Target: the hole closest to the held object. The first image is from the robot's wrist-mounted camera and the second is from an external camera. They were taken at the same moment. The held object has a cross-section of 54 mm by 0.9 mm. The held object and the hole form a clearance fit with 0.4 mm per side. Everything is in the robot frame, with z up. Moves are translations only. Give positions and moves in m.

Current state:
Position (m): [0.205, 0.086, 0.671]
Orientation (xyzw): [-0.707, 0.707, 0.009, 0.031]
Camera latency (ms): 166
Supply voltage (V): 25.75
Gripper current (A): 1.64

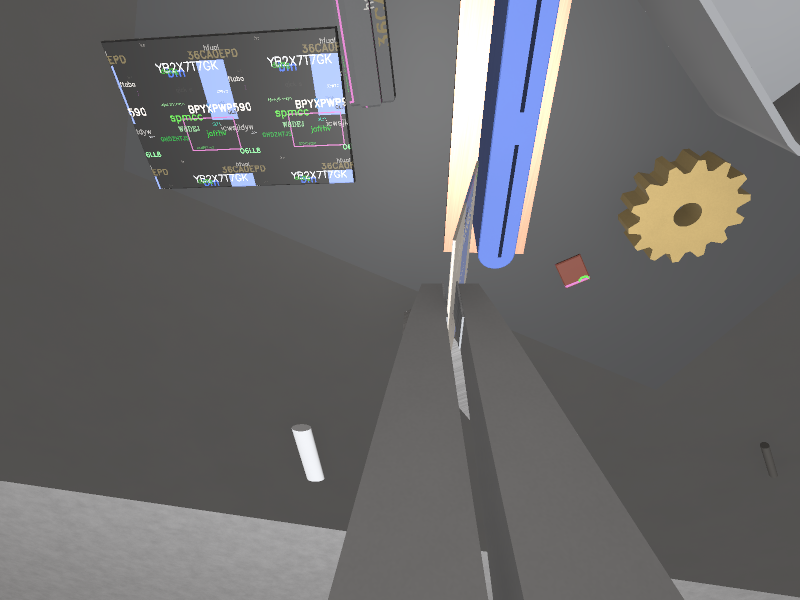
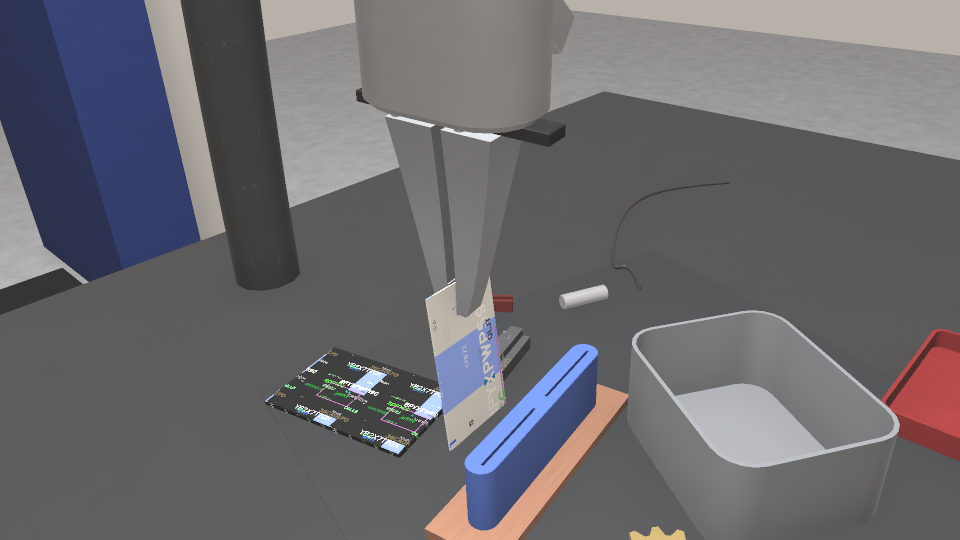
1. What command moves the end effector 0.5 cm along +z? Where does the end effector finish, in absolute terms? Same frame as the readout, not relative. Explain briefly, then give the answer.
Now at [0.205, 0.086, 0.671]
Move by [0.000, 0.000, 0.005]
x: 0.205 + 0.000 = 0.205
y: 0.086 + 0.000 = 0.086
z: 0.671 + 0.005 = 0.676
Final answer: [0.205, 0.086, 0.676]
